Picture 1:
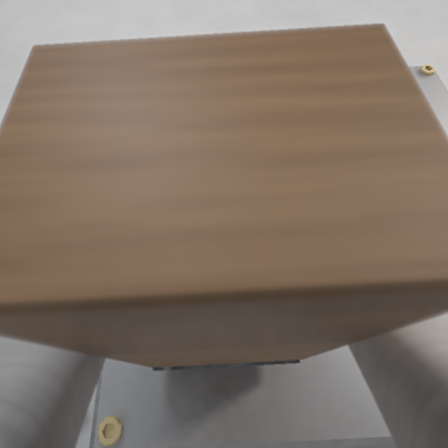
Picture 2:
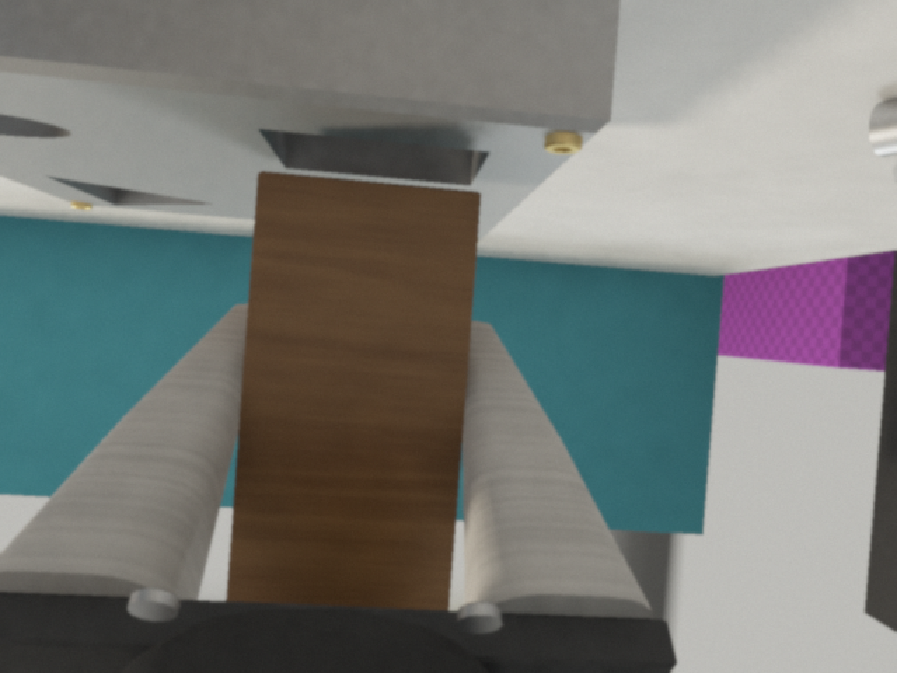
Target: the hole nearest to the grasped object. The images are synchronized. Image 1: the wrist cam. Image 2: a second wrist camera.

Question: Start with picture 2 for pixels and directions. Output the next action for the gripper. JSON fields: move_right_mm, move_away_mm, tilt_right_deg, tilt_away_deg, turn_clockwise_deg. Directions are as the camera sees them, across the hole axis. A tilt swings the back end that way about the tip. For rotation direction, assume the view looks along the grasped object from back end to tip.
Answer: {"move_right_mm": 0.3, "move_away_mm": 0.3, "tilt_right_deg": 0, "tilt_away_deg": 0, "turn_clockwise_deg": 0}
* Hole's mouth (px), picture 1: [223, 309]
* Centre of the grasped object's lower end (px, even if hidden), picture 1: [223, 306]
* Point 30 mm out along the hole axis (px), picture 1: [221, 282]
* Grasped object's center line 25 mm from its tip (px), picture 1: [222, 282]
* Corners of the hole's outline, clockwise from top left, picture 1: [157, 264], [282, 257], [300, 363], [152, 371]
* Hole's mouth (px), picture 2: [377, 161]
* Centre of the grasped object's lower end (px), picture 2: [373, 196]
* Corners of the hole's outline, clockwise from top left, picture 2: [257, 128], [490, 152], [470, 186], [285, 168]
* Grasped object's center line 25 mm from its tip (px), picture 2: [363, 326]
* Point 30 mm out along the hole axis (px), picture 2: [365, 317]
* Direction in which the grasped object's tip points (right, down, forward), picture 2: [0.08, -1.00, -0.01]
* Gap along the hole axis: 7 mm
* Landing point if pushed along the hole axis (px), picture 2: [376, 160]
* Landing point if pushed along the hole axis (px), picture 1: [223, 310]
